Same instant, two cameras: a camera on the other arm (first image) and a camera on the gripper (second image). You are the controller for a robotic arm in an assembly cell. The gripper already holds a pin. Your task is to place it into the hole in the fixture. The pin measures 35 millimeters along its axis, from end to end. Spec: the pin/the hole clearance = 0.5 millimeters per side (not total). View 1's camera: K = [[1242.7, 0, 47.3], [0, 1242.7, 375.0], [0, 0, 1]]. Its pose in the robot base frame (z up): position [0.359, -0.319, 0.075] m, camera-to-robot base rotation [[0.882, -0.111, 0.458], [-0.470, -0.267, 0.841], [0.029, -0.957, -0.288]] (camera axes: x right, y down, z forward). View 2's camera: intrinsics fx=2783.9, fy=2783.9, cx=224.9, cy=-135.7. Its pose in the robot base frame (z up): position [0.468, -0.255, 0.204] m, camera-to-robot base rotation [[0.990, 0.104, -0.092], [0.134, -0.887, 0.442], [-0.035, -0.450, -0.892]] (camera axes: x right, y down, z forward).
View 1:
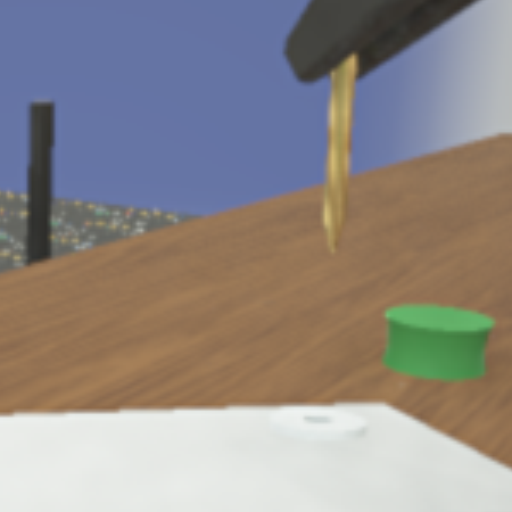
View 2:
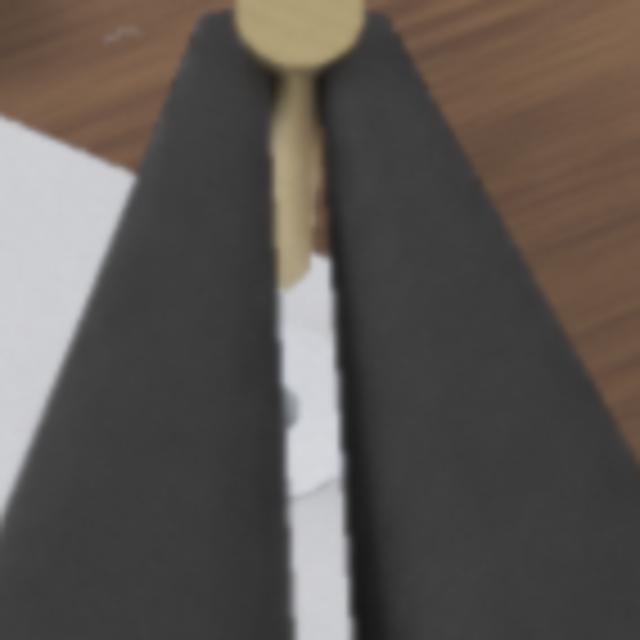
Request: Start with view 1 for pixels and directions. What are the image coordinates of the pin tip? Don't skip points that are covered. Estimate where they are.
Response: (332, 252)
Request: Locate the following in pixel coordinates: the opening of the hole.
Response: (318, 419)
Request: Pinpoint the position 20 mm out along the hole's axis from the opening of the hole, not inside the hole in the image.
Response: (328, 258)
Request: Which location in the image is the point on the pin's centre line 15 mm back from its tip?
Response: (340, 125)
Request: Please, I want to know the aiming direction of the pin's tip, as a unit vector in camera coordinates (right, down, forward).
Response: [-0.01, 0.98, 0.21]
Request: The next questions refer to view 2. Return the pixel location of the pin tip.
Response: (286, 289)
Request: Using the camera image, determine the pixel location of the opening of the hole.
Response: (272, 408)
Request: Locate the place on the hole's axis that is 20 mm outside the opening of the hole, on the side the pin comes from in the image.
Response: (277, 290)
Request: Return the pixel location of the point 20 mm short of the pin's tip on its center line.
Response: (293, 142)
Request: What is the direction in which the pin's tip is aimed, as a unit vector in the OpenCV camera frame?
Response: [0.00, 0.52, 0.86]
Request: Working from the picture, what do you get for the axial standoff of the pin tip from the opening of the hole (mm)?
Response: 20.7
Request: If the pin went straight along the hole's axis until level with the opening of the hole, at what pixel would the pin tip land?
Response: (280, 412)
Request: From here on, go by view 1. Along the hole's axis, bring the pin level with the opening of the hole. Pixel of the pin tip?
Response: (322, 419)
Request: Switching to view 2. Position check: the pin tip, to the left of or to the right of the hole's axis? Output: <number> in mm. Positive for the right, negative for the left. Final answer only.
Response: 0.5
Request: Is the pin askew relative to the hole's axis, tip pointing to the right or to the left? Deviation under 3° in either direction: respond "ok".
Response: ok
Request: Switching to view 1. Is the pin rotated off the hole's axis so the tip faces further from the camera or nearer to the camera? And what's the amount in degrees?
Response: 0°
